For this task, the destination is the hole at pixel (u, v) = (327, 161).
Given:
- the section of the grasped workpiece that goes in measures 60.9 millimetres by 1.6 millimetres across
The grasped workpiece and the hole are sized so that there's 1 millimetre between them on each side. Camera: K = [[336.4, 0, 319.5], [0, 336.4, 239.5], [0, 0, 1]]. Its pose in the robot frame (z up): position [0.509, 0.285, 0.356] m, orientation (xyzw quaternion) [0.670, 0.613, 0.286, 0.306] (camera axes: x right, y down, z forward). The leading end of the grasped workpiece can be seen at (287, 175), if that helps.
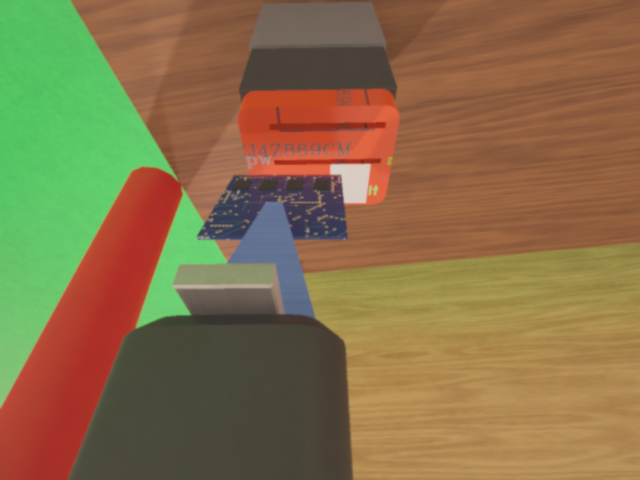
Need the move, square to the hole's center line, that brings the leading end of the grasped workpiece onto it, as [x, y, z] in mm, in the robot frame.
[1.7, 22.8, 0.0]
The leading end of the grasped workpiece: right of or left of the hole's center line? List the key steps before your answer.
Leading end at (287, 175), hole at (327, 161)
Gap along the axis ≈ 12.5 mm
Pushed straight in, it lands at (288, 162)
Its miss has a component of 38.6 px left
Scale that way ≈ 1.69 px/mm
Offset = 38.6 / 1.69 = 22.8 mm
=> Left
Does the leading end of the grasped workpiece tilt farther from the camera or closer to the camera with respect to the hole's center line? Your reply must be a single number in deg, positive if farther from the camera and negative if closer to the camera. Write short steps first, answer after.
Leading end at (287, 175)
30 mm back along its center line: (281, 198)
If it were straight, that would be at (284, 213)
The difference has a component of 12.6 px closer to the camera
At about 1.45 px/mm, that's 12.6 / 1.45 = 8.7 mm
Its back end leans asin(8.7 / 30) = 17° that way, so its leading end points farther from the camera
=> 17
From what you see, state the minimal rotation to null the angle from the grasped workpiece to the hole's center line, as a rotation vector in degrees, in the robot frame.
[0, 17, 0]
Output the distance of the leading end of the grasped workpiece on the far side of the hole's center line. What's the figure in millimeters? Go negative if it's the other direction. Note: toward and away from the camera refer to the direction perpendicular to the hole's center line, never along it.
1.3
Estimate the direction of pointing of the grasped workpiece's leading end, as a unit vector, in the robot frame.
[0.29, 0.00, -0.96]
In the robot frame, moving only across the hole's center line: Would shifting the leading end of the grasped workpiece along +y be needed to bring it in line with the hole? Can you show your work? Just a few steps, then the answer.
Move right ≈ 22.8 mm, along [0.13, 0.99, 0.00]
Move farther from the camera ≈ -1.3 mm, along [0.99, -0.13, 0.00]
y: 22.8 × 0.99 + -1.3 × -0.13 = 22.7 mm
=> Yes
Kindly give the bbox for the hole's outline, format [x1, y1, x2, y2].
[273, 158, 381, 165]
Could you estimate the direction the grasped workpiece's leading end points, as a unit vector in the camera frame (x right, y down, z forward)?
[0.01, -0.54, 0.84]
